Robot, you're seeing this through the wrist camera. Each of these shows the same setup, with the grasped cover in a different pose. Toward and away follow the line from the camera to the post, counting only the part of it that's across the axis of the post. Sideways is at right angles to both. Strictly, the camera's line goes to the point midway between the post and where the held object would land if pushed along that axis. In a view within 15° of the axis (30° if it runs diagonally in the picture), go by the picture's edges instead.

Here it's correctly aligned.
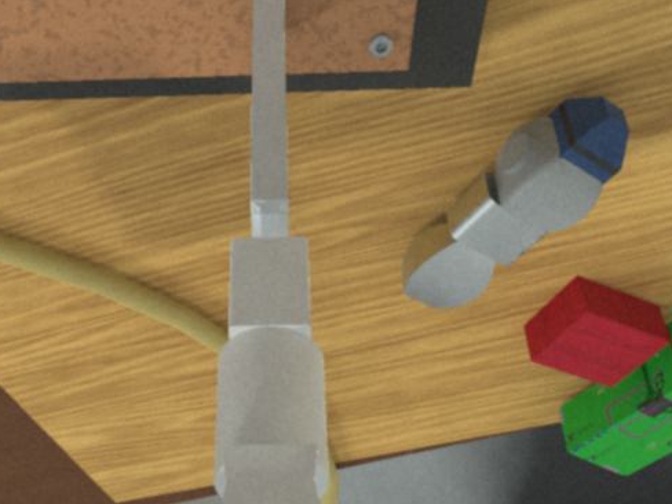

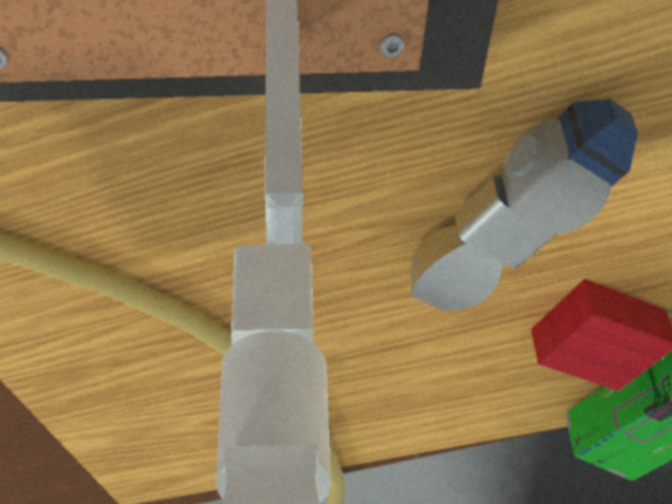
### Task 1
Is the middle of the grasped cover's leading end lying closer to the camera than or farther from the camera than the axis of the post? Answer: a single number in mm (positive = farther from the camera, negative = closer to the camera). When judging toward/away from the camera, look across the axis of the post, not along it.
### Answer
1.4
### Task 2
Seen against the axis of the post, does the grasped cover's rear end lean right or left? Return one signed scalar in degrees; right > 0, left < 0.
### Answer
0
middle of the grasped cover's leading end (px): (274, 283)

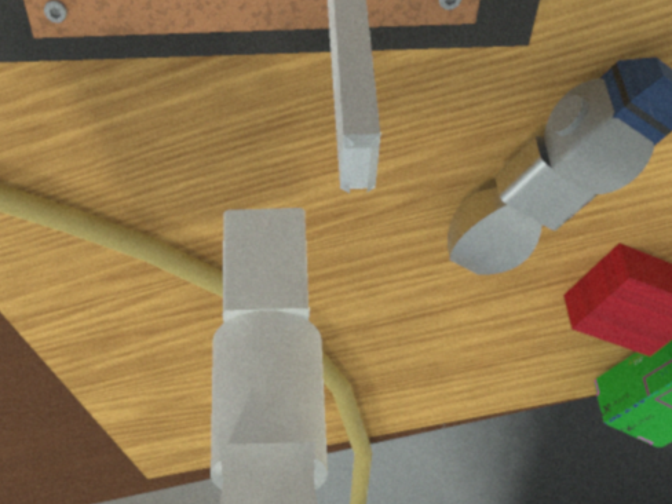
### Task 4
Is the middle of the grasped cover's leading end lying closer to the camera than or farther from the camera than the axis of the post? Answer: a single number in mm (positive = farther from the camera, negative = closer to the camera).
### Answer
-3.8
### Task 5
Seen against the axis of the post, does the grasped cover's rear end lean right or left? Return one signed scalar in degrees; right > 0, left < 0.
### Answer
0
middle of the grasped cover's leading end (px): (265, 245)

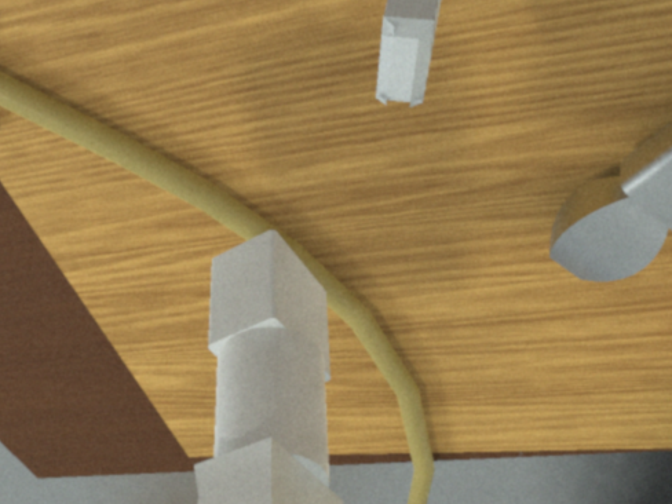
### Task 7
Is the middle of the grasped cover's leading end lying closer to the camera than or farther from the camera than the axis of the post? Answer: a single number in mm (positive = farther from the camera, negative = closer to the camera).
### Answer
31.6
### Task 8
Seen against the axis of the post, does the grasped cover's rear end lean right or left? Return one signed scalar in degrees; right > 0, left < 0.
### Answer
12
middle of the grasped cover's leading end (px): (270, 275)

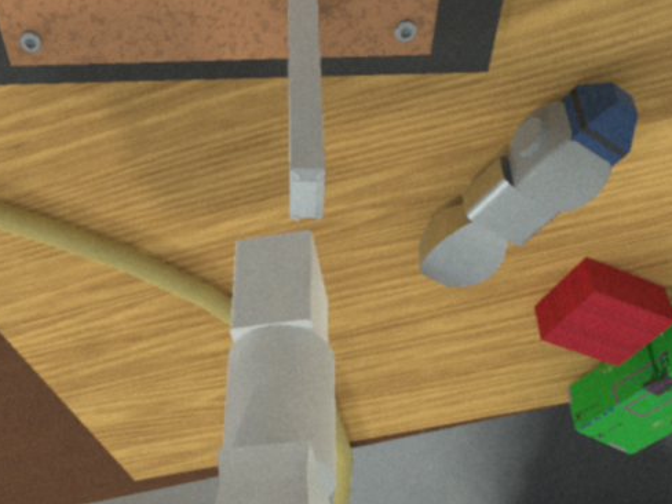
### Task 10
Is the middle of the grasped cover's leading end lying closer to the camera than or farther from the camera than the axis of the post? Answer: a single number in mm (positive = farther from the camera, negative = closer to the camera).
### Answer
-5.8
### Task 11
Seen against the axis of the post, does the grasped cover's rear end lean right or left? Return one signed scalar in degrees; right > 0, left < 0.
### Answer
-1
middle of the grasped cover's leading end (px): (283, 272)

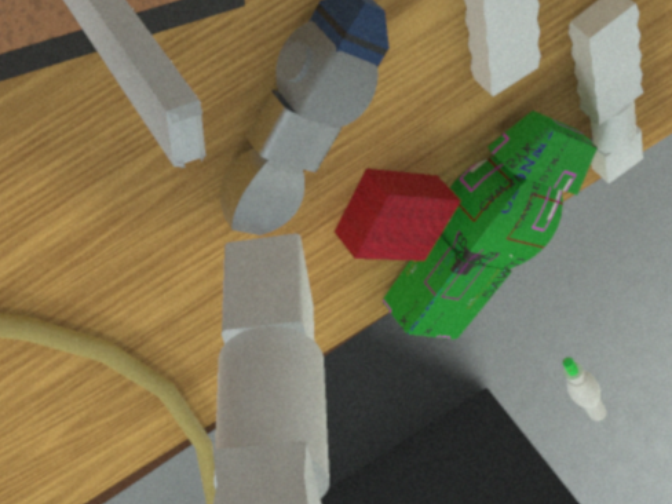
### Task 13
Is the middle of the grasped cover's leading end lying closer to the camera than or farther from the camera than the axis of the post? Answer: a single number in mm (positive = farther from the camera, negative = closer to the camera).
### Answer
4.9
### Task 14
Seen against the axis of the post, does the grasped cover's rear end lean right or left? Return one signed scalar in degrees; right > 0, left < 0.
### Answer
-24
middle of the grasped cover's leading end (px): (270, 275)
